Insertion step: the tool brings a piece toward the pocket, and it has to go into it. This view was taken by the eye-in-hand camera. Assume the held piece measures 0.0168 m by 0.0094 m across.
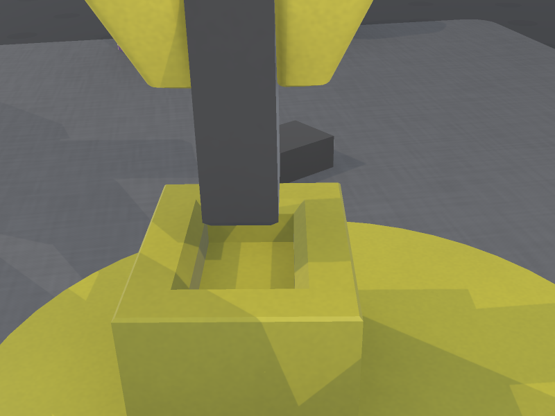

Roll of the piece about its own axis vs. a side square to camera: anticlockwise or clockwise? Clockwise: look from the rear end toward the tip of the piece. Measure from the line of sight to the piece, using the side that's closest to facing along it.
clockwise
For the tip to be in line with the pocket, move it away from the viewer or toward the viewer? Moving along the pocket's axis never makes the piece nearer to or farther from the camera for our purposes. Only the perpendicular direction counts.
toward
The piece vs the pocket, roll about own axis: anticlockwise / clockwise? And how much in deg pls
0 degrees
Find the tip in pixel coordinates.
(244, 198)
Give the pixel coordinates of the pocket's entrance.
(245, 238)
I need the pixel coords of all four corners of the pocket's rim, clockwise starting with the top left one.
(205, 204), (293, 203), (294, 280), (186, 281)
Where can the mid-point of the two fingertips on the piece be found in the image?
(239, 69)
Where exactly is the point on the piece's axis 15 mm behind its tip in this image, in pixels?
(239, 91)
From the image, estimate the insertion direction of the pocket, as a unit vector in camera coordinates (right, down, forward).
[0.02, 0.89, 0.46]
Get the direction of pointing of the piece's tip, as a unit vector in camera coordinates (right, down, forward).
[0.02, 0.89, 0.46]
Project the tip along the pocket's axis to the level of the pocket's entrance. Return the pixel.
(246, 232)
